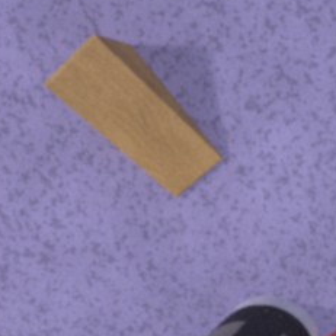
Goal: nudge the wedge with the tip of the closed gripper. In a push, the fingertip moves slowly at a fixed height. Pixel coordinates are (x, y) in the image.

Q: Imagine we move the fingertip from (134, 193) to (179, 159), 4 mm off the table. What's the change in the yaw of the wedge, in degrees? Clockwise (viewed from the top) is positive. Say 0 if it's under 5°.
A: -29

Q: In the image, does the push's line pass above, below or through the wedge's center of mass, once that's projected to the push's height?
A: Below it
